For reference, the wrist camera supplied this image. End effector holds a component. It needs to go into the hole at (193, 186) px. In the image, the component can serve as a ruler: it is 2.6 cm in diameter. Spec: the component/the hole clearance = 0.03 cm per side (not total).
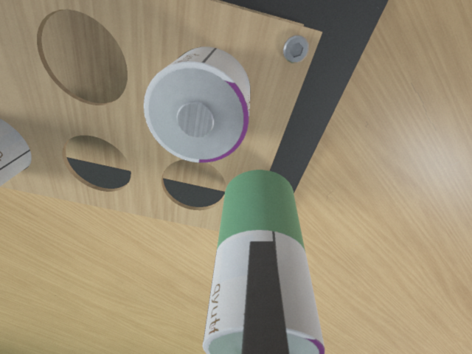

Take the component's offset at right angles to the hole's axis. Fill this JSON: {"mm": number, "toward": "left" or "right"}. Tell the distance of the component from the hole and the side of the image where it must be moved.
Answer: {"mm": 25.9, "toward": "left"}

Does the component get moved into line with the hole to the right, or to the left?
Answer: left

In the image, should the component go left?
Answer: Yes

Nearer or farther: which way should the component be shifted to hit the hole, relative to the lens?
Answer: Farther
